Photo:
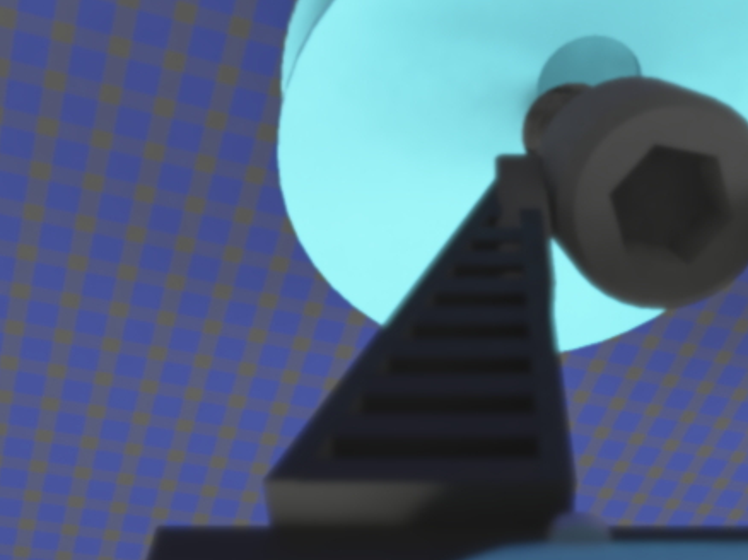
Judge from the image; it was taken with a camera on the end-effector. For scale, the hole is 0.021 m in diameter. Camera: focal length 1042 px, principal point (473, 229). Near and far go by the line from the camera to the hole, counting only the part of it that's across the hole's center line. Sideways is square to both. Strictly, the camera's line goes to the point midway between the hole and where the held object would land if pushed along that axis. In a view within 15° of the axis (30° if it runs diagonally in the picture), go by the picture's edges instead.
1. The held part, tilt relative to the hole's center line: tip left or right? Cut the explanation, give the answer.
left
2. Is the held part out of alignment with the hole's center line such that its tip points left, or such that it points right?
left
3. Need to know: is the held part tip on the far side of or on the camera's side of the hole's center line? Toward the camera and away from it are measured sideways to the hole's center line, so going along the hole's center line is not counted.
far side
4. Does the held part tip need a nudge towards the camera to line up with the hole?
yes
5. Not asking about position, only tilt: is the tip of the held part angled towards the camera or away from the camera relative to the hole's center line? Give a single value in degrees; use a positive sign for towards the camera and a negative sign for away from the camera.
-17
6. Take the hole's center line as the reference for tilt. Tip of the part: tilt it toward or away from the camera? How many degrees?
Toward, 17°
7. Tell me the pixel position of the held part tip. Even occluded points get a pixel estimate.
(569, 132)
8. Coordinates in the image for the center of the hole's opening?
(589, 85)
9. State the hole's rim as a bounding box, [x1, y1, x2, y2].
[537, 35, 641, 133]
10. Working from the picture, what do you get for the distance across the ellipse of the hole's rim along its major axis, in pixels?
109 px
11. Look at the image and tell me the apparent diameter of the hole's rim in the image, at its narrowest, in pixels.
94 px
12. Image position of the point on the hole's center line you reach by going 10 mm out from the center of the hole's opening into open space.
(601, 108)
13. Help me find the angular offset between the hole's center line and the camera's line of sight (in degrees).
29 degrees
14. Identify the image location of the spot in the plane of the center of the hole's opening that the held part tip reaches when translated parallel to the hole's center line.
(564, 120)
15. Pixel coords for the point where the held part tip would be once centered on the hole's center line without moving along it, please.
(595, 97)
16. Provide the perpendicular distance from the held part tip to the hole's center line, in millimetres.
8.6 mm
